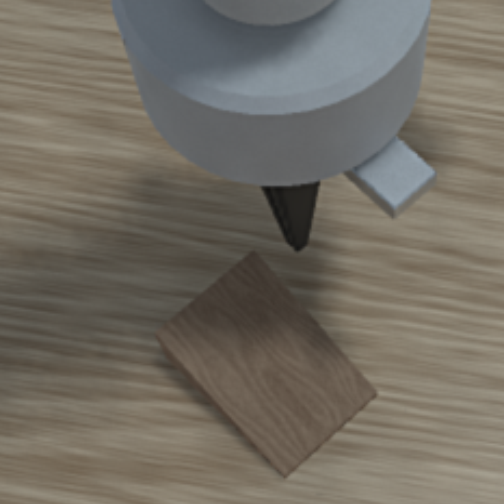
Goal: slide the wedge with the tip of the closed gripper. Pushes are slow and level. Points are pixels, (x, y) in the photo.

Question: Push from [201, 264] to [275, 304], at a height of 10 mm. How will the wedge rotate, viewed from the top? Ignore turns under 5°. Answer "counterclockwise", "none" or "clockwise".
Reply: clockwise
